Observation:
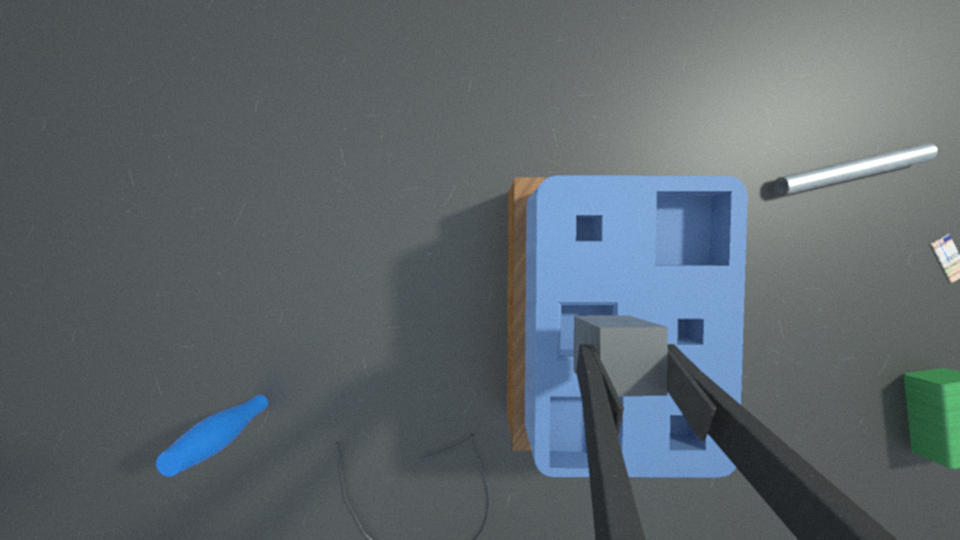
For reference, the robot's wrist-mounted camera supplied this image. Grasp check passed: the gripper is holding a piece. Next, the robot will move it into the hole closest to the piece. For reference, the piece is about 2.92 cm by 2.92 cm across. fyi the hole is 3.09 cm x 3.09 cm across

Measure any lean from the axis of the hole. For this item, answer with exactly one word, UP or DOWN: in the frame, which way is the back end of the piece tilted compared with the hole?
UP
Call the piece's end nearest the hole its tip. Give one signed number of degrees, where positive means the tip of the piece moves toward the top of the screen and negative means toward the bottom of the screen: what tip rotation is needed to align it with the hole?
2
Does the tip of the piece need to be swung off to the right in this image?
Yes.
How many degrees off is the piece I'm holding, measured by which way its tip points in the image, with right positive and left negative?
-3°
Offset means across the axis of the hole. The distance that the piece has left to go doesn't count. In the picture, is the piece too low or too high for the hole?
It's too low in the picture.
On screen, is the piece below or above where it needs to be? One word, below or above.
below
